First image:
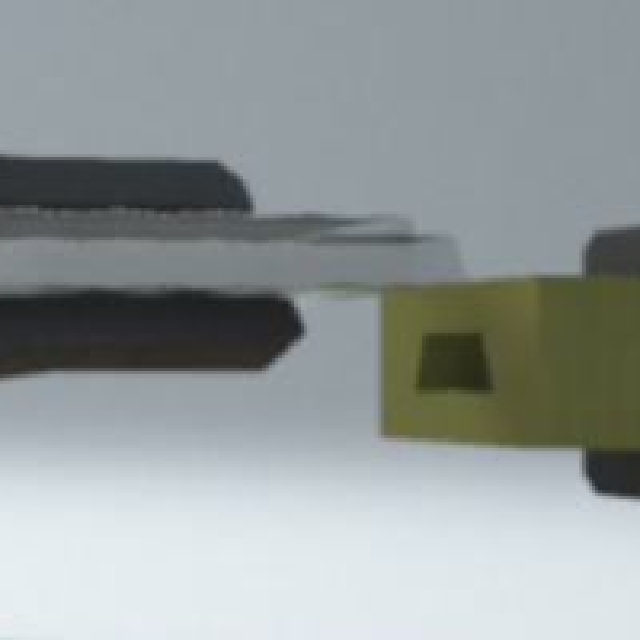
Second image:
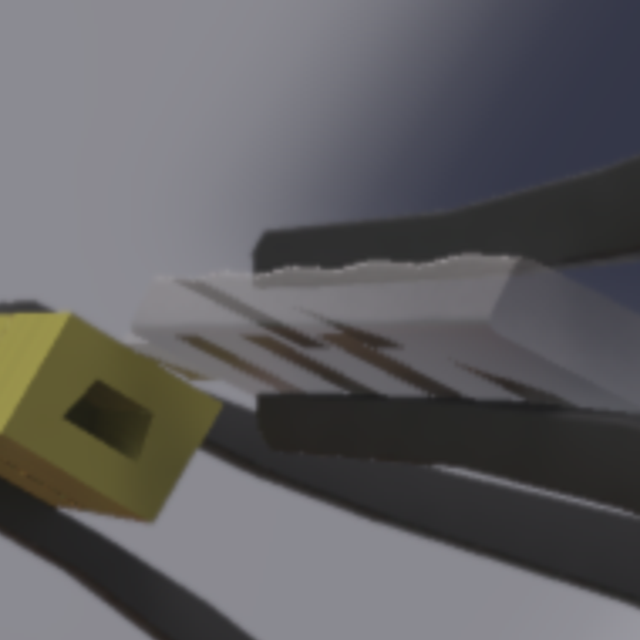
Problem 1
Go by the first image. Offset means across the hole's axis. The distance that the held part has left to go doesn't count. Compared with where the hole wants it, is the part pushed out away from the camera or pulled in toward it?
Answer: Pushed out
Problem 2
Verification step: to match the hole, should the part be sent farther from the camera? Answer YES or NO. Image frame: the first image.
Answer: NO
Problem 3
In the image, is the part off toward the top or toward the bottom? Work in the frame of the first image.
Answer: Top
